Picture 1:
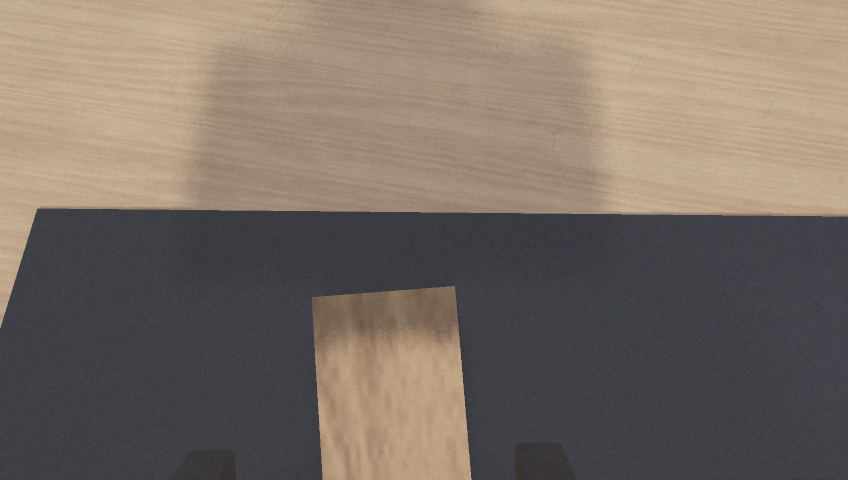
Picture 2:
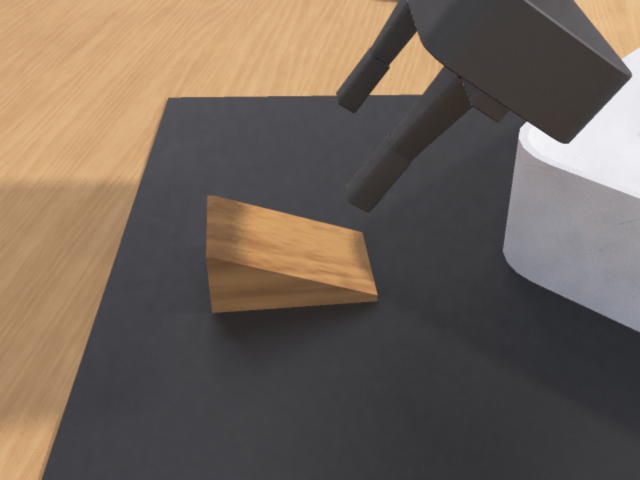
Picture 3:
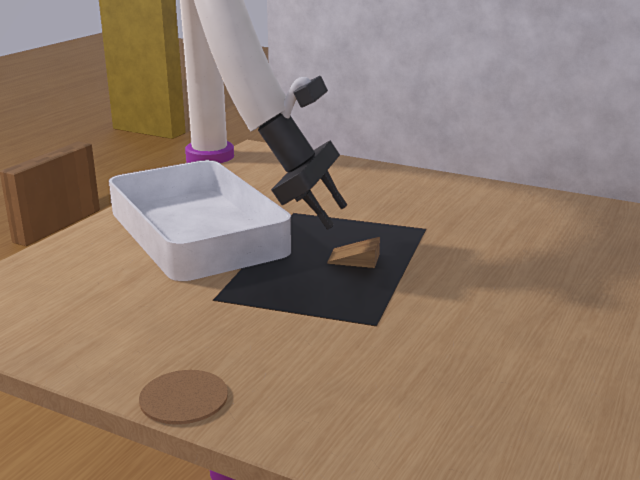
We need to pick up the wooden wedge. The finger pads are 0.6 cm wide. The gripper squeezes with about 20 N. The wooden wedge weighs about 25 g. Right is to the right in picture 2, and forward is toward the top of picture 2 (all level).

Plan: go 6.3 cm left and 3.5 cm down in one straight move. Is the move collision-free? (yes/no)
yes
